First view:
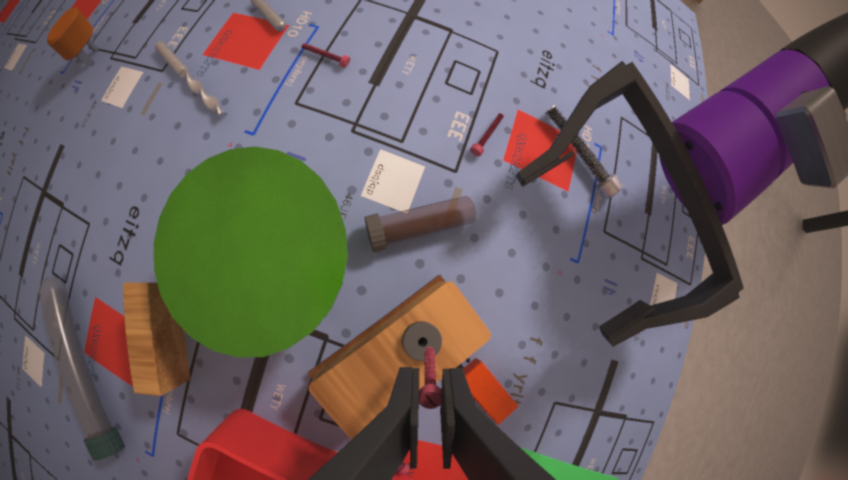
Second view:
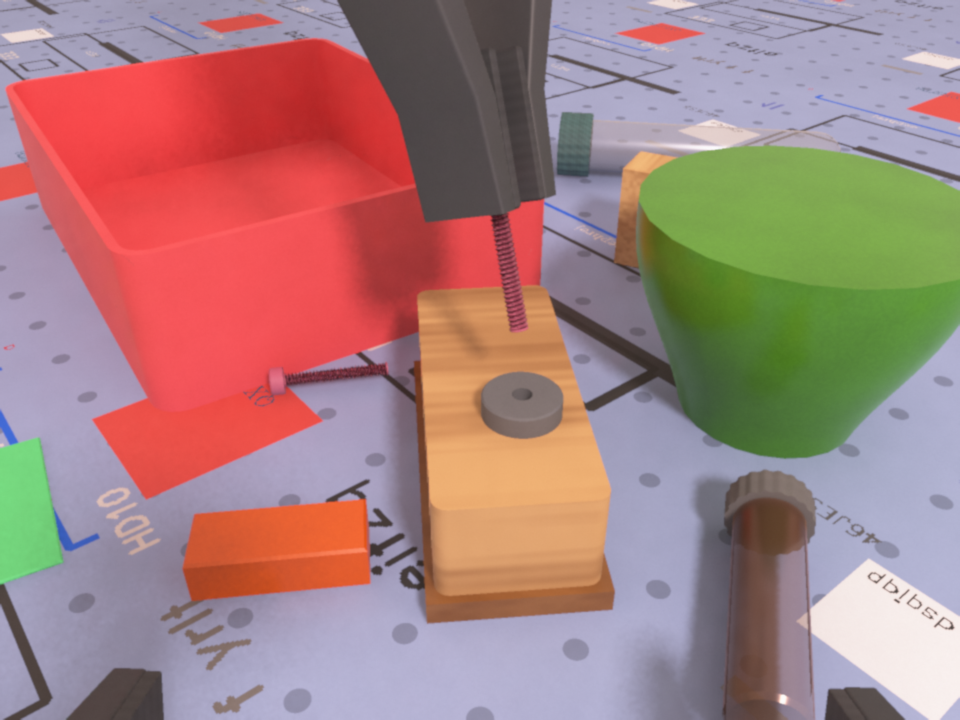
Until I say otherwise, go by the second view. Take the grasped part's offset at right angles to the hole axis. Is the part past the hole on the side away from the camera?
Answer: Yes

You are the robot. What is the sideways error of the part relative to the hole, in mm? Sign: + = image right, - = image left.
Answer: -1.0 mm

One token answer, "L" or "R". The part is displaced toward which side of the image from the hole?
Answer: L

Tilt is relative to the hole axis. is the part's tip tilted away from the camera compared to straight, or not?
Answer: no

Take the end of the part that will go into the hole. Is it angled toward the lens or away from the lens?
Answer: Toward the lens

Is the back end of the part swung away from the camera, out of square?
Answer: Yes

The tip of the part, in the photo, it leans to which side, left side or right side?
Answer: right

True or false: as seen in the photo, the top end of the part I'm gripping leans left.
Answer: True

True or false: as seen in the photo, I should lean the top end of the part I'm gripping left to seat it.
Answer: False
